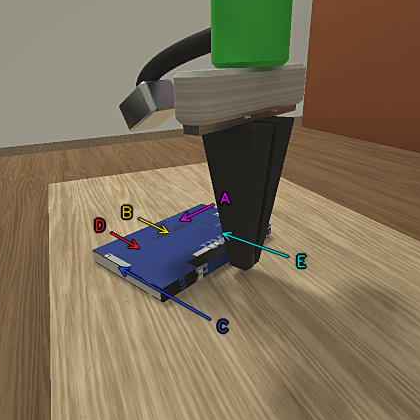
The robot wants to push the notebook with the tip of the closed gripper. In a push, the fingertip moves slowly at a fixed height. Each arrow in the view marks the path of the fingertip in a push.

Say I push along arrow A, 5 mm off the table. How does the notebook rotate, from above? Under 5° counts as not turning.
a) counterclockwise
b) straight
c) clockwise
a
